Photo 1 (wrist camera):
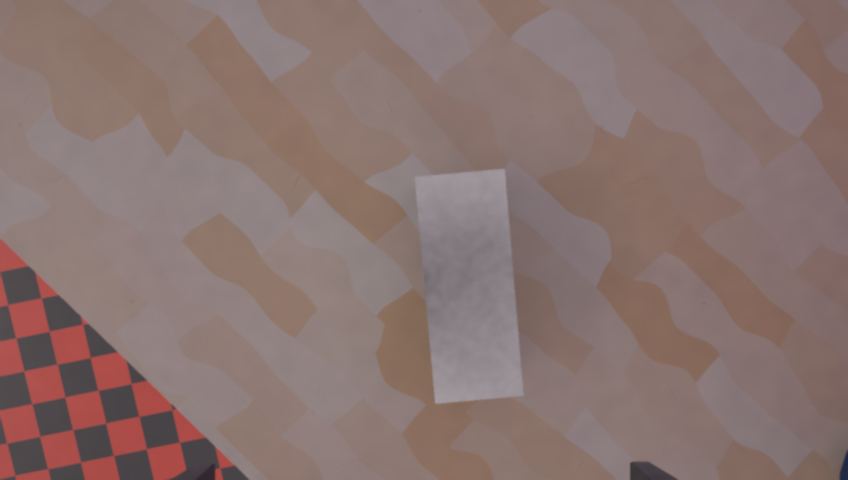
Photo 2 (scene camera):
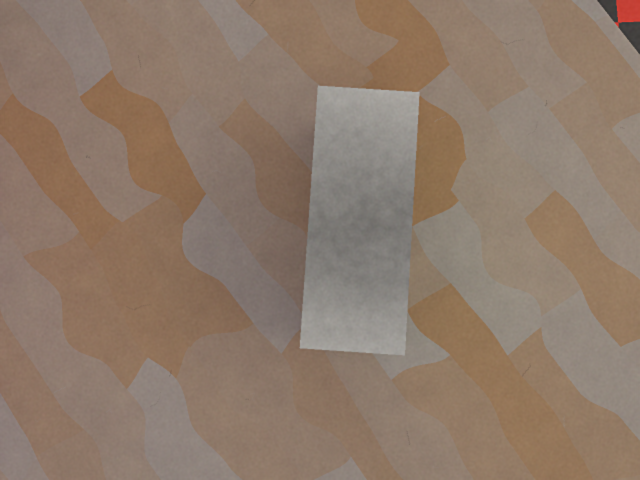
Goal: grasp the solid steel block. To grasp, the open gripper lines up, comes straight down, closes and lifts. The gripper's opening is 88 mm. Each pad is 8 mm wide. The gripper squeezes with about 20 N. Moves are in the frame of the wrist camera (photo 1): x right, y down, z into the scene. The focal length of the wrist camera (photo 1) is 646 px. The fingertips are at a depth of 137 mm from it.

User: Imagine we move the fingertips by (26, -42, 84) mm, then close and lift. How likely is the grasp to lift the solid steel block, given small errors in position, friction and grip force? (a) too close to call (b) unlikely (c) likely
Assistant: c

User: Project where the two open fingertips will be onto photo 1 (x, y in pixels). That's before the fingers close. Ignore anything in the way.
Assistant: (371, 266) and (629, 265)

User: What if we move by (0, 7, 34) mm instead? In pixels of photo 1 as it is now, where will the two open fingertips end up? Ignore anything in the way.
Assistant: (257, 459) and (588, 458)
